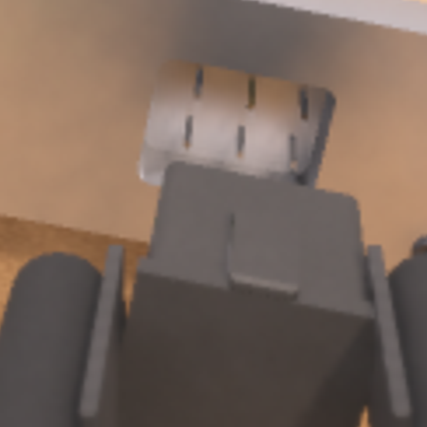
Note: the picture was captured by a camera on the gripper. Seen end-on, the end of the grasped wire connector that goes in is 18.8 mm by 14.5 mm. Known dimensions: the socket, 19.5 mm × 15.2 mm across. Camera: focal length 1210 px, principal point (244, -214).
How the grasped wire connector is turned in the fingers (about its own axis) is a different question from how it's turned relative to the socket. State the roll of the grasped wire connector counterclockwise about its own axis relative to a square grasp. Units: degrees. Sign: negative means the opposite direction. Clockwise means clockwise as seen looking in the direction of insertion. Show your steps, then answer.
Across its leading end, its midline runs from (153, 224) to (345, 262)
Square in the fingers, that would run from (151, 241) to (347, 245)
So it's rolled about 11° clockwise
=> -11

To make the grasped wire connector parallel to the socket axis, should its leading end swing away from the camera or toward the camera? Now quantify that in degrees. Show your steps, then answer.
Leading end at (249, 243)
10 mm back along its center line: (246, 308)
If it were straight, that would be at (249, 311)
The difference has a component of 2.3 px toward the camera
At about 9.95 px/mm, that's 2.3 / 9.95 = 0.2 mm
Its back end leans asin(0.2 / 10) = 1° that way, so its leading end points away from the camera
=> 1 degree toward

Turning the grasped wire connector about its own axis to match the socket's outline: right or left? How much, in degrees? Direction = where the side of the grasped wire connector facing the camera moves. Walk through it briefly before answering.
Across its leading end, its midline runs from (153, 224) to (345, 262)
Matched to the socket, that would run from (153, 223) to (345, 263)
So it's rolled about 0°
=> 0 degrees

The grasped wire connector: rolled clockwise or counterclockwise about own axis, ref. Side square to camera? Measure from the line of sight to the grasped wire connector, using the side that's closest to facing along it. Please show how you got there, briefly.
Across its leading end, its midline runs from (153, 224) to (345, 262)
Square to the camera, that would run from (151, 238) to (347, 248)
So it's rolled about 9° clockwise
=> Clockwise

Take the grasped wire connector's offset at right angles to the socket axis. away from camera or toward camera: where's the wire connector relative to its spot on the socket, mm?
away from camera, 2.1 mm

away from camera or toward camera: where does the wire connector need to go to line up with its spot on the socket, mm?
toward camera, 2.1 mm

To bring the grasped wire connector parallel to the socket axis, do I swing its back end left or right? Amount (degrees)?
1 degree right
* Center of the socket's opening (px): (236, 136)
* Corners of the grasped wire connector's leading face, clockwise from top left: (167, 156), (362, 195), (329, 327), (139, 290)
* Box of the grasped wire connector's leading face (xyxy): [139, 156, 362, 327]
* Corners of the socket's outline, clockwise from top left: (160, 56), (339, 90), (308, 214), (134, 181)
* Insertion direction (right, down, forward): [0.01, -0.23, 0.97]
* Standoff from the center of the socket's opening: 16.3 mm
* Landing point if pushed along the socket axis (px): (250, 154)
